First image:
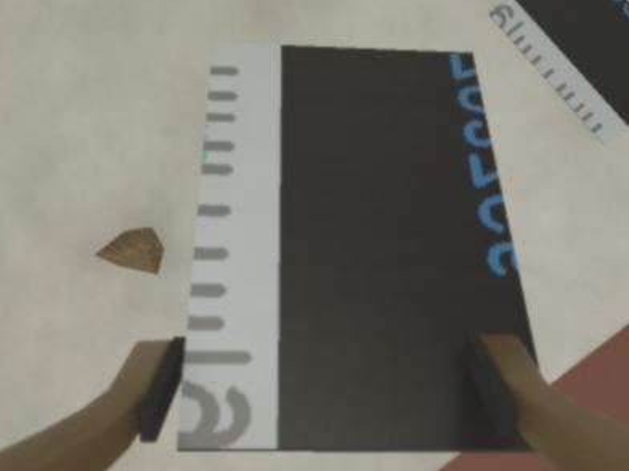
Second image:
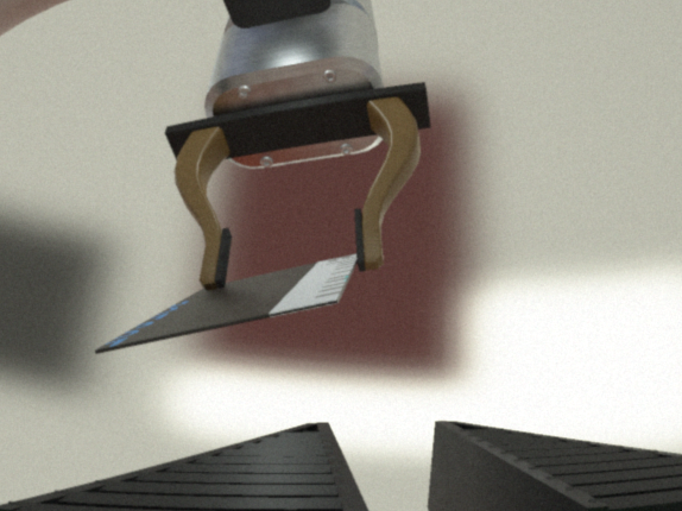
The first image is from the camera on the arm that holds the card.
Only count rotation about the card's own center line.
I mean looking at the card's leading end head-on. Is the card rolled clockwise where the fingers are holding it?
No
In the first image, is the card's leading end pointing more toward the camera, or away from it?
Away
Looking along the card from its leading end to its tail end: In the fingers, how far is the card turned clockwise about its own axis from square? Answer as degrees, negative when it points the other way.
-5
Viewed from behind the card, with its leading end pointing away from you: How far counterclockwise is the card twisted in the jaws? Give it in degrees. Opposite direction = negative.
-5
